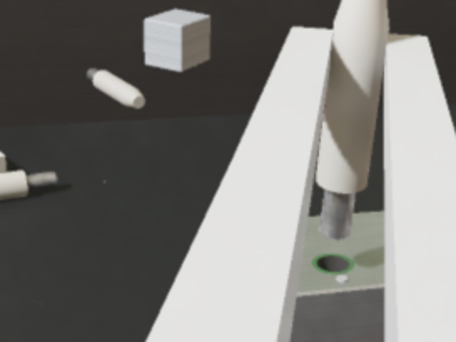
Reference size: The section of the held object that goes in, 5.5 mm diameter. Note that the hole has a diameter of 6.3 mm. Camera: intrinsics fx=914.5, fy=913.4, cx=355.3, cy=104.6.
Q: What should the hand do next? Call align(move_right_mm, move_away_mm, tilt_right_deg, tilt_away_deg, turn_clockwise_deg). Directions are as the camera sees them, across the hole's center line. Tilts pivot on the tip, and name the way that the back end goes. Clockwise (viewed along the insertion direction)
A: align(0.1, 3.5, -3, 3, 0)

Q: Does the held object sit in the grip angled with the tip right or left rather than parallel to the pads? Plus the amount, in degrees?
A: 3.2 degrees left
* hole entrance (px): [332, 263]
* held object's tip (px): [334, 235]
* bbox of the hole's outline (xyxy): [316, 255, 349, 272]
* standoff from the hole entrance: 0.78 cm
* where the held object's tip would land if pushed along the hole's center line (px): [331, 273]
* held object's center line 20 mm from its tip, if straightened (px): [342, 132]
